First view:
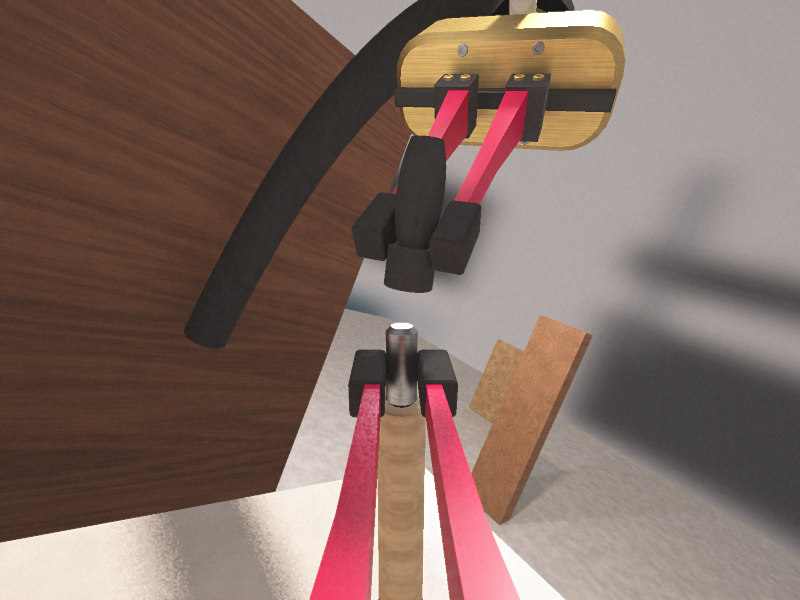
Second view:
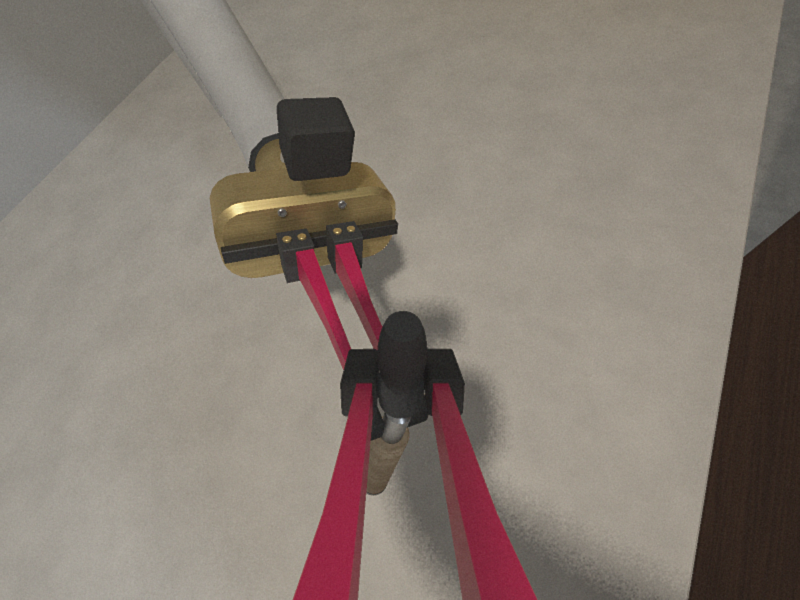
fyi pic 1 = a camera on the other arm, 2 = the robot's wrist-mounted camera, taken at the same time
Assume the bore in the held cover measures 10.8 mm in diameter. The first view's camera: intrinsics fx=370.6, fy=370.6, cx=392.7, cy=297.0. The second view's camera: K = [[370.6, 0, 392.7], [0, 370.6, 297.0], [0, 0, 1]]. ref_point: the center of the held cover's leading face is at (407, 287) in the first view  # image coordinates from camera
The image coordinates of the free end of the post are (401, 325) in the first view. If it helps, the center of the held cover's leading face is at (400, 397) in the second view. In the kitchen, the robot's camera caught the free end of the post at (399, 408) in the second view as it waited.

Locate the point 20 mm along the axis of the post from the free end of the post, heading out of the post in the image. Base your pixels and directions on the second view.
(408, 384)
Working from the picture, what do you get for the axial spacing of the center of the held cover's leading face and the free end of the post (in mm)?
12 mm
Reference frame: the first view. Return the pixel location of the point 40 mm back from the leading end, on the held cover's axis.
(426, 147)
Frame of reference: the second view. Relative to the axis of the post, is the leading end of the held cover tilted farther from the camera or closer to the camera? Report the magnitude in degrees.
Farther, 3°
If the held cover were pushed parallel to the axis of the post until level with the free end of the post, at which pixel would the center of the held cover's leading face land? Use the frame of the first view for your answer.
(407, 325)
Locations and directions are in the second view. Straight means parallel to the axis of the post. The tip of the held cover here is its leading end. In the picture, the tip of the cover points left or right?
right
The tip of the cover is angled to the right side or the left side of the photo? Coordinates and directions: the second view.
It is angled to the right side.
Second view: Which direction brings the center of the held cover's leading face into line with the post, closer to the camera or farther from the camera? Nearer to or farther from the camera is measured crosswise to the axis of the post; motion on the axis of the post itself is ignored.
Farther
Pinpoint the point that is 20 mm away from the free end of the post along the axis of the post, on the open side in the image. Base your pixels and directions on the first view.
(402, 261)
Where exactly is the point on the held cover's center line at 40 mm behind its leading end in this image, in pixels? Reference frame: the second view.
(402, 331)
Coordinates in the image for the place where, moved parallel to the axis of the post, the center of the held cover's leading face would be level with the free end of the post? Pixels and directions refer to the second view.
(395, 411)
